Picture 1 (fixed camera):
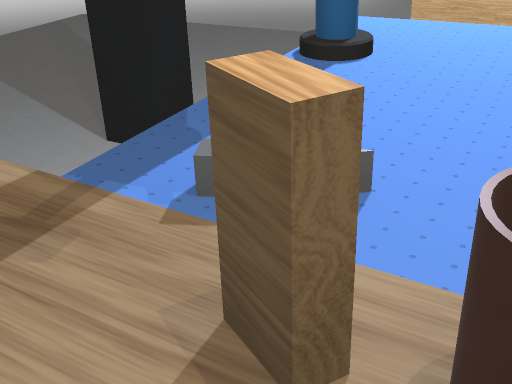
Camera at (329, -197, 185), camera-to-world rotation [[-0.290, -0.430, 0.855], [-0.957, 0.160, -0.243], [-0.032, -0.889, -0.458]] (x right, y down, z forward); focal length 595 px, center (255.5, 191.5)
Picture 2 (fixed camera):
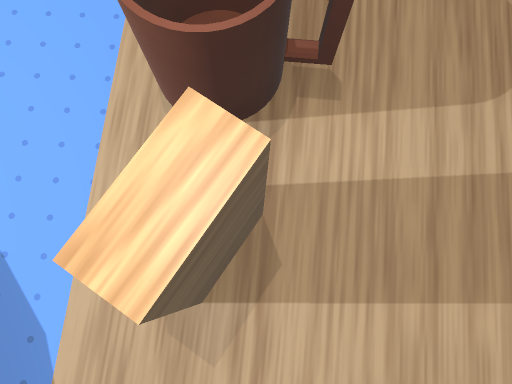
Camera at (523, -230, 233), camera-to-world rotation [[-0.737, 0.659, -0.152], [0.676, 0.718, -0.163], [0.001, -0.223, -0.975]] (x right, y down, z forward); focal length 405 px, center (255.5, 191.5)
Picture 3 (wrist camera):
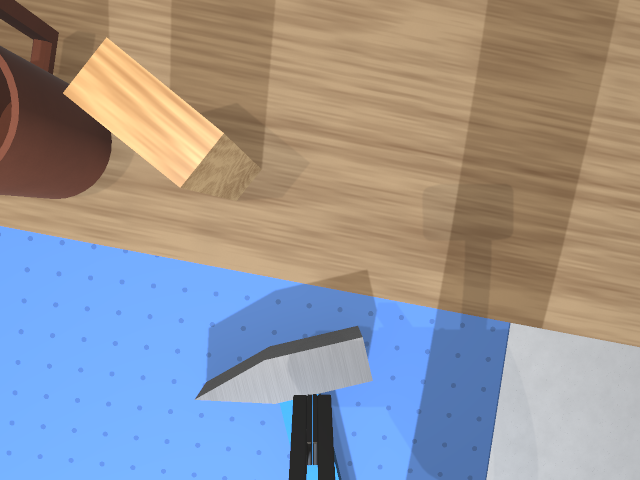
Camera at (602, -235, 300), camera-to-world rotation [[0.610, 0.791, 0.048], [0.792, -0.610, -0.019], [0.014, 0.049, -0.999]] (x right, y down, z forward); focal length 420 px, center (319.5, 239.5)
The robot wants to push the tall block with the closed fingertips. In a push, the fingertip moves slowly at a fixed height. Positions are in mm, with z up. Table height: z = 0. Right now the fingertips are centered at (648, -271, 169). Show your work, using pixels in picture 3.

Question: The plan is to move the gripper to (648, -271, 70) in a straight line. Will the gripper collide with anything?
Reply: Path of the gripper's tip: (312, 404) to (312, 325)
Height above the table: 169 mm to 70 mm
Nothing is in the way.
Answer: No.
